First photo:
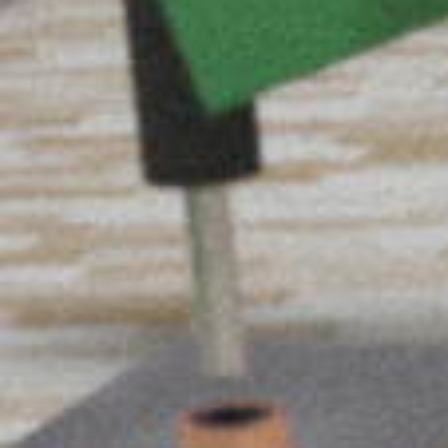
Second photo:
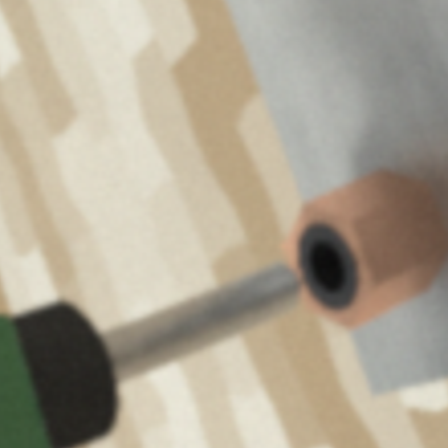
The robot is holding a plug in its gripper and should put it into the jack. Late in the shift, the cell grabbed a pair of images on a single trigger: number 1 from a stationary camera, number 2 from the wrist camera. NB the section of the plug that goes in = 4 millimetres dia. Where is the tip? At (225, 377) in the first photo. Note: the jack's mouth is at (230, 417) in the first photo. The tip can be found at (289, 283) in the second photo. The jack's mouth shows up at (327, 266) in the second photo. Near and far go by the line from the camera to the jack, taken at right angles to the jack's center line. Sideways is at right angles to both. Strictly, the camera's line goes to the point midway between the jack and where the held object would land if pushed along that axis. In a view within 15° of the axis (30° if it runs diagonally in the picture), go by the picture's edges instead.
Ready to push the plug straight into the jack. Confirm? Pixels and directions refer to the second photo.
Yes. It's lined up and straight, so guide it straight in.
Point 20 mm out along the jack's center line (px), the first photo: (205, 194)
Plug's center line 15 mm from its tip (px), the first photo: (207, 209)
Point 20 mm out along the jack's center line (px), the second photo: (98, 362)
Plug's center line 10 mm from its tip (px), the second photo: (176, 332)
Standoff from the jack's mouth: 3.6 mm
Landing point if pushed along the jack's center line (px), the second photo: (327, 266)
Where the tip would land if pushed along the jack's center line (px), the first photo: (230, 417)
